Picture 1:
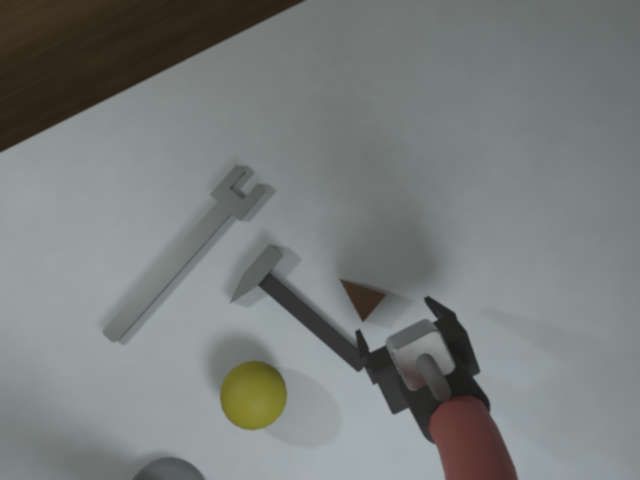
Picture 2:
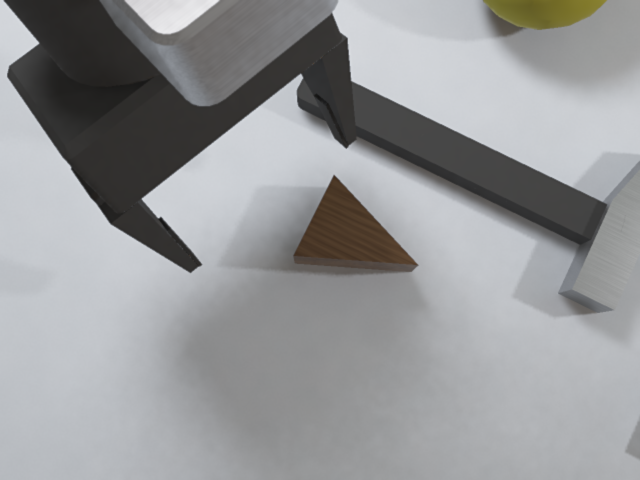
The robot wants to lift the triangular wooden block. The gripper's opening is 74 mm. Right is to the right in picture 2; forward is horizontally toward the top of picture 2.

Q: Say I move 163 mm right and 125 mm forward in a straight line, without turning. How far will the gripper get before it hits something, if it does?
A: About 94 mm
